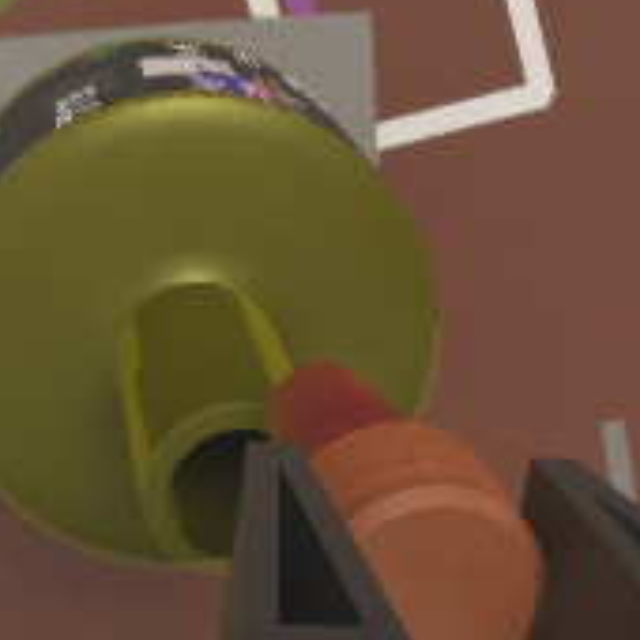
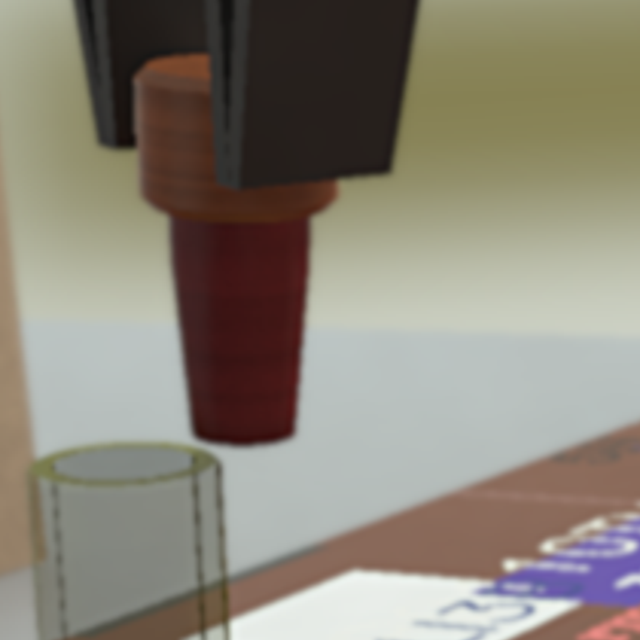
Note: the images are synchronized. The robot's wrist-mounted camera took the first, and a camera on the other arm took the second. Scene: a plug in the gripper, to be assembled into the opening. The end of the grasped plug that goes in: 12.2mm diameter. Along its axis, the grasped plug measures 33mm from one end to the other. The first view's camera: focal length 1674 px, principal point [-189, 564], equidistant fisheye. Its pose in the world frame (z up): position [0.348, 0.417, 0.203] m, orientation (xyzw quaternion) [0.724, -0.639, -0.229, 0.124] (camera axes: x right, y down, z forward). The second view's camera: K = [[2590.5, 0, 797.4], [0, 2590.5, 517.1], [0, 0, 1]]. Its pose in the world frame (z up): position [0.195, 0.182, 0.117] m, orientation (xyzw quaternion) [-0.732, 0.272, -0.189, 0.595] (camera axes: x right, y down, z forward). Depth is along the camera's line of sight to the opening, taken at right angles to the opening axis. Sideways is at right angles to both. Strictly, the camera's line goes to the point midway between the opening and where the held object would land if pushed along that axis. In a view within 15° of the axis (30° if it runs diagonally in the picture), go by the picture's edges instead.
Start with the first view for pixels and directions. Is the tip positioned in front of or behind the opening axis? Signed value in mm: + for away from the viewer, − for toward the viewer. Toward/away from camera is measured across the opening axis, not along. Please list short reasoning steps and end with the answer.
The first view: tip at [320, 414], opening at [238, 495]
The second view: tip at [243, 433], opening at [124, 462]
Let g be the gap along the axis, d the offset away from the first view's camera, and s the offset to the right in the first view
s ≈ 8.9 mm
In the first view it looks -4.4 mm out along the axis: 0.45 g + 0.89 d - 0.06 s = -4.4
In the second view it looks 2.1 mm out along the axis: 0.97 g - 0.19 d - 0.14 s = 2.1
Solving: g = 2.4 mm, d = -5.5 mm
Answer: -5.5
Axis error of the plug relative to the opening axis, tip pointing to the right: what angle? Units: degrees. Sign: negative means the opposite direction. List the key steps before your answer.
Tip at [320, 414]
30 mm back along its center line: [418, 590]
If it were straight, that would be at [396, 590]
The difference has a component of 20.4 px to the right
At about 14.75 px/mm, that's 20.4 / 14.75 = 1.4 mm
Its rear end leans asin(1.4 / 30) = 3° that way, so its tip points to the left
Answer: -3
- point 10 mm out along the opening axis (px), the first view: [254, 549]
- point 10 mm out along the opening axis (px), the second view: [117, 352]
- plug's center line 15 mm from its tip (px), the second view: [240, 268]
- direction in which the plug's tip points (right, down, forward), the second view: [-0.05, 0.95, 0.30]
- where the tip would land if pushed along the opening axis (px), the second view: [245, 458]
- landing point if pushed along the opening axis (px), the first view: [315, 403]
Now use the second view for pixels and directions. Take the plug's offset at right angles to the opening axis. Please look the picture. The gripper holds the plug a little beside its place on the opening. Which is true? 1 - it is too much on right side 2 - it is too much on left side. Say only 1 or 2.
1
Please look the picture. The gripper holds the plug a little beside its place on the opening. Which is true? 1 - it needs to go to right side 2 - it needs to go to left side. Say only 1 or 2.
2
